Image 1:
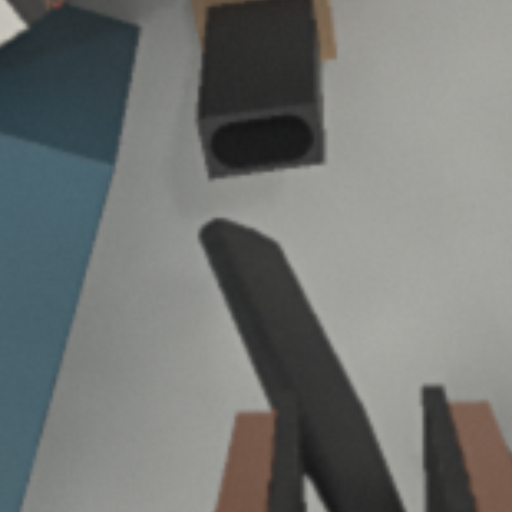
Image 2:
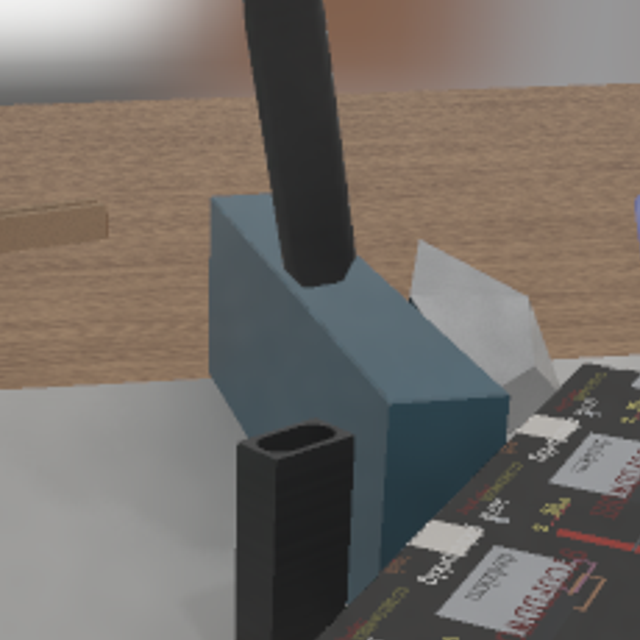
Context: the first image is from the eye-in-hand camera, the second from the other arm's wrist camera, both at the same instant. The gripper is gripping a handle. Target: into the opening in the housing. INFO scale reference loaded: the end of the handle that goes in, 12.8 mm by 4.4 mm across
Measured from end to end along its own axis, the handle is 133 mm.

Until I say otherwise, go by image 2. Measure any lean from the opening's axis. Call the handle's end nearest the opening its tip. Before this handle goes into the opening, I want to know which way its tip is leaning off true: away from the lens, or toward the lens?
Away from the lens

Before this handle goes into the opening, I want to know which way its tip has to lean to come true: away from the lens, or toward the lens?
Toward the lens

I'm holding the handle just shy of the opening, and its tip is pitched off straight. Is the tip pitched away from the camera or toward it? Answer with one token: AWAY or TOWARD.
AWAY

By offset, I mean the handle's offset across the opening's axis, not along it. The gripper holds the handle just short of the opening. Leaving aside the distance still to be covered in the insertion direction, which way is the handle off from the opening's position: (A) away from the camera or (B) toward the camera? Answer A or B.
A

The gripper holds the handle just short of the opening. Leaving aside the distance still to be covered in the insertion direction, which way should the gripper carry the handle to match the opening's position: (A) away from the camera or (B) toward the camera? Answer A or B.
B

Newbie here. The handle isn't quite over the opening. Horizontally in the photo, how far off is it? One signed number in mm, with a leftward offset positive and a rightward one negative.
-4 mm

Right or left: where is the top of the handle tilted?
left

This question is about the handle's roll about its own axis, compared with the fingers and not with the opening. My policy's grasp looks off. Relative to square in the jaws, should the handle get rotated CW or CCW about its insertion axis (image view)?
CCW

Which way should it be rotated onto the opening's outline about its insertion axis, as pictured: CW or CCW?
CCW

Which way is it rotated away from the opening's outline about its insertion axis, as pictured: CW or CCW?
CW

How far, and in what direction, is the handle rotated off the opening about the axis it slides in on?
36 degrees clockwise
